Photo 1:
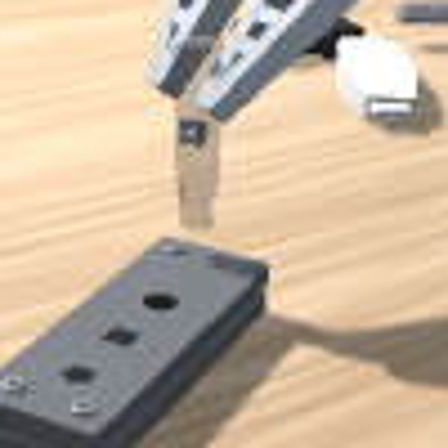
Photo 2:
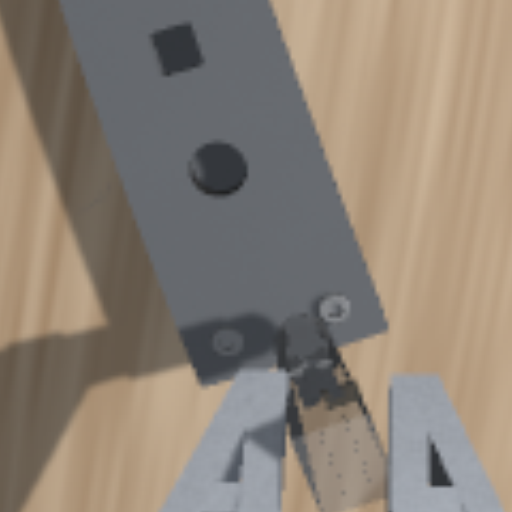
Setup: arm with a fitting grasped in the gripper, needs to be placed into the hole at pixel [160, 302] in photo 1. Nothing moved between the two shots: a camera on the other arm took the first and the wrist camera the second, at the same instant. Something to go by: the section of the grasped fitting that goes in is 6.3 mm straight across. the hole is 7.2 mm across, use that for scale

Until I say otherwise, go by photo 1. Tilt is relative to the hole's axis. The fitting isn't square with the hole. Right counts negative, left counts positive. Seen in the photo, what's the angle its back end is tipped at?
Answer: 3°
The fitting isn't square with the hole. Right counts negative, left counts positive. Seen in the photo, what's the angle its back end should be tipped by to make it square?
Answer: -3°
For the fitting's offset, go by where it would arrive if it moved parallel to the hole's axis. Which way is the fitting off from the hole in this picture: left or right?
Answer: right
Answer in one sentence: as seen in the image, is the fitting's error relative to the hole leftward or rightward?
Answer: Its error is rightward.
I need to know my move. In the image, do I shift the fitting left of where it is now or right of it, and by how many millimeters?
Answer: Left of it, 6.4 mm
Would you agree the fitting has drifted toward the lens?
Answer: No
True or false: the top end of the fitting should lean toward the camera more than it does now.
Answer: True
